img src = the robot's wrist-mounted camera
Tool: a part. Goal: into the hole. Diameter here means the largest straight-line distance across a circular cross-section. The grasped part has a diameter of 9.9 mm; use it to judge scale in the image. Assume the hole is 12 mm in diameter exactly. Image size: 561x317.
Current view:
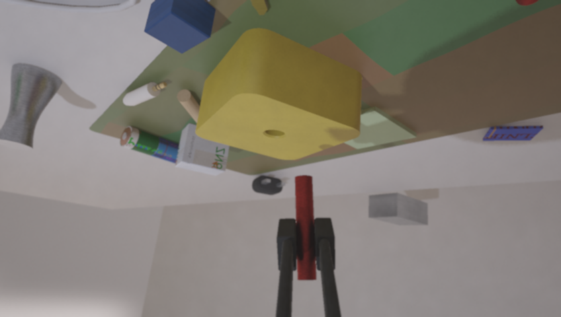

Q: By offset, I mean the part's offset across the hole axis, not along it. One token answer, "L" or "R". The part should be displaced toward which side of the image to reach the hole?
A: L

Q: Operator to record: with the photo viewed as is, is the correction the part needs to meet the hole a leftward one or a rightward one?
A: Leftward

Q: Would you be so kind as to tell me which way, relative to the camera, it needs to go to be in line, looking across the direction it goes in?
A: Away from the camera

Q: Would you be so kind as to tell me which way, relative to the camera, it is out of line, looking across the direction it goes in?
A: Toward the camera

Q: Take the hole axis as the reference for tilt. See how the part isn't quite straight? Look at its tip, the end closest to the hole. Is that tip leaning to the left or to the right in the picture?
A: Left

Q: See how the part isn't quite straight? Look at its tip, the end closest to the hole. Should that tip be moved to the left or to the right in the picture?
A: Right

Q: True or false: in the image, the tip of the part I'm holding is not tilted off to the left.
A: False
